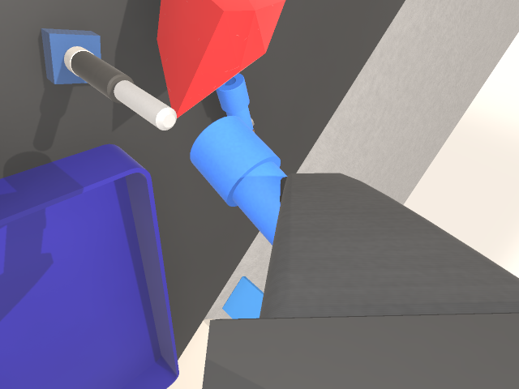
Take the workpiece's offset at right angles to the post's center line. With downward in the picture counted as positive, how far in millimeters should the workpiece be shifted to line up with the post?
+2.5 mm
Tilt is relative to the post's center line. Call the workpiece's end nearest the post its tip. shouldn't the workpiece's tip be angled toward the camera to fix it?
no
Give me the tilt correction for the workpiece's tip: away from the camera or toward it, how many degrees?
Away from the camera, 11.5°
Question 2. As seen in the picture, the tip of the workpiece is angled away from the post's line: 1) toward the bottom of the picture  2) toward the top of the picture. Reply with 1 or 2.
2
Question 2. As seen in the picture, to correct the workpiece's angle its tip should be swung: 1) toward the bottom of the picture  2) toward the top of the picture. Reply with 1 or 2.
1
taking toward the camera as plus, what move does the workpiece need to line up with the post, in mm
-3.4 mm
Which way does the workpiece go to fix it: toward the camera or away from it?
Away from the camera, 3.4 mm.
